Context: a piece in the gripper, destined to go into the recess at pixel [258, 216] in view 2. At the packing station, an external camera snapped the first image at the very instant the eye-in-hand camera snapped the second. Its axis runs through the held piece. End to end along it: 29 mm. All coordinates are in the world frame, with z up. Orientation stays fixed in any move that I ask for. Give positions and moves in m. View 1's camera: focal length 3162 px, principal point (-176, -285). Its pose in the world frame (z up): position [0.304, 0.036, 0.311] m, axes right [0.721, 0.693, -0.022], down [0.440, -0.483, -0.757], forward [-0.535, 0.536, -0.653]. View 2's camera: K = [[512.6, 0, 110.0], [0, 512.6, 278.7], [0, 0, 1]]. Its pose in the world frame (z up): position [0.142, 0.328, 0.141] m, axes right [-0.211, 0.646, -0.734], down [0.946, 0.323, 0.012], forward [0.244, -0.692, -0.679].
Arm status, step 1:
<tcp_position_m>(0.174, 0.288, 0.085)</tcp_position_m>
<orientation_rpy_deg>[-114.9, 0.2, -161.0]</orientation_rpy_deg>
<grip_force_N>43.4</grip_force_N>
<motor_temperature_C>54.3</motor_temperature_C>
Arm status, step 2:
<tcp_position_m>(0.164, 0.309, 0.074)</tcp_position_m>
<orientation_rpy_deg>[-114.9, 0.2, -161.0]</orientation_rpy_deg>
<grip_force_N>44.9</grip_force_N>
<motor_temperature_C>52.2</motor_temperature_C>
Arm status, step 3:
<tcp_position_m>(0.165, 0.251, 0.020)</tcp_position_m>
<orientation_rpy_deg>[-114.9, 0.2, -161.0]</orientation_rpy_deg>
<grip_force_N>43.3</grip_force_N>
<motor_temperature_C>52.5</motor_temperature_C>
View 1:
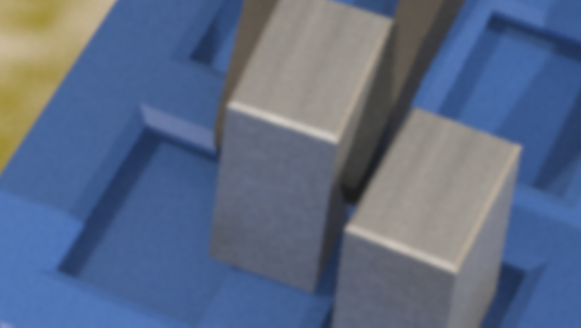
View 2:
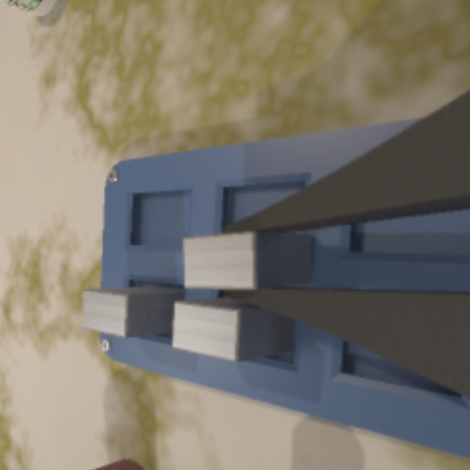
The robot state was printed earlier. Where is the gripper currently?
(0.165, 0.251, 0.020)
